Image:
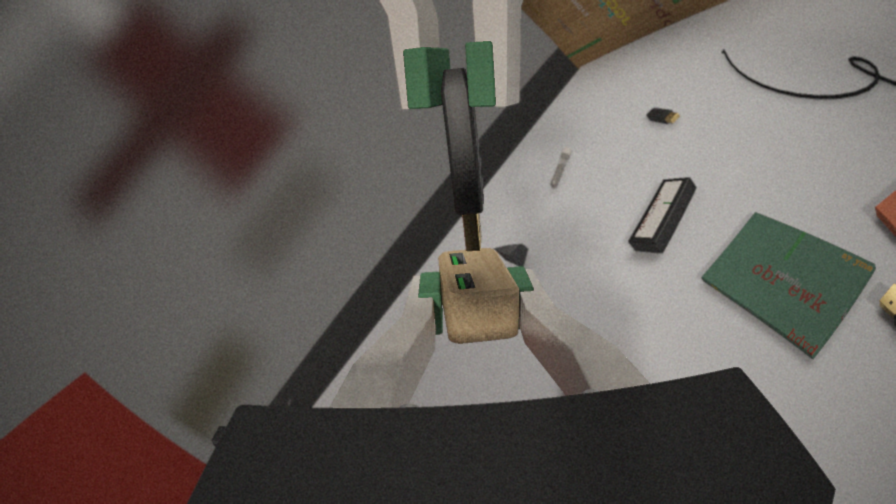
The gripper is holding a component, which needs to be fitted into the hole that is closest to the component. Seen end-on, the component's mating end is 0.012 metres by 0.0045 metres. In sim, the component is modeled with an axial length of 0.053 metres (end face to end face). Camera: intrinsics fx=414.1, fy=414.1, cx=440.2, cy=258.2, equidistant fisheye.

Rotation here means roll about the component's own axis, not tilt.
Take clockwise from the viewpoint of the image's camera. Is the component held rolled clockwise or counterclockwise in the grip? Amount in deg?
Counterclockwise, 19 degrees

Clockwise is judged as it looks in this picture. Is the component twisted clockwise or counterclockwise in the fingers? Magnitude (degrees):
Counterclockwise, 19 degrees

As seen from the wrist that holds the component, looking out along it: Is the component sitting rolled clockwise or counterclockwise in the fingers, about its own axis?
Counterclockwise

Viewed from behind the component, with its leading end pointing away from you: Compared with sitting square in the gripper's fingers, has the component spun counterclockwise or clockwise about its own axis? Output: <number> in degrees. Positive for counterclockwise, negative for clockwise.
19
